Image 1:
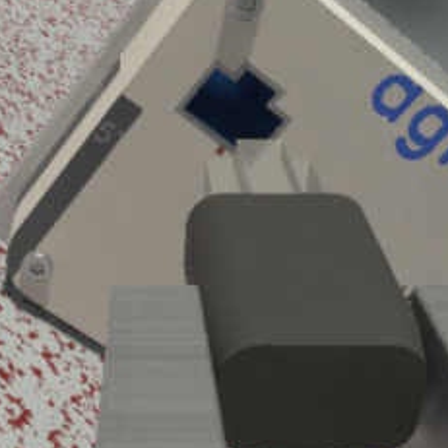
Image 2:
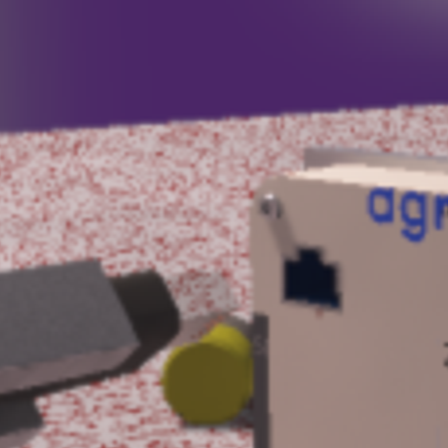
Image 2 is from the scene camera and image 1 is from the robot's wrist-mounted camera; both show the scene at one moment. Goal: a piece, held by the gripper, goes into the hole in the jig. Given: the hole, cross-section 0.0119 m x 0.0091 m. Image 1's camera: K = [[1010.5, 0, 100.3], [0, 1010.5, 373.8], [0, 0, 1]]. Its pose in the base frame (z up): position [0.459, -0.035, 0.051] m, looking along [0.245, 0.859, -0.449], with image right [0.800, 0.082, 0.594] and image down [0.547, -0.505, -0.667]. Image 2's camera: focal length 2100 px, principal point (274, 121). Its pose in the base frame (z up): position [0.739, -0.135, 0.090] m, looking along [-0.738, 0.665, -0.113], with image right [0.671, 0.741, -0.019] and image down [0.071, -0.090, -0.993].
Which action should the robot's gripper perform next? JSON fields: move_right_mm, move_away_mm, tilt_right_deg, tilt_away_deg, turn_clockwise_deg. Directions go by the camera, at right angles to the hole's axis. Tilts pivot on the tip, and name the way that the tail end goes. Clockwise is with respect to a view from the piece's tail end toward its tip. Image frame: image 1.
{"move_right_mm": 0.0, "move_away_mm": 0.0, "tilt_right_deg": 0, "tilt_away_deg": 0, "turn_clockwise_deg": 36}
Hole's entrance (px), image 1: (233, 114)
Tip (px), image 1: (254, 185)
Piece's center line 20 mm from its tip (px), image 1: (279, 266)
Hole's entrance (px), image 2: (310, 283)
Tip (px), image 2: (210, 305)
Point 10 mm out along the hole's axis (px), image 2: (270, 292)
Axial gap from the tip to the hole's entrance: 23.8 mm
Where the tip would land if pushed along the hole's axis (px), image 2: (311, 283)
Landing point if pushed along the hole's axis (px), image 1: (234, 114)
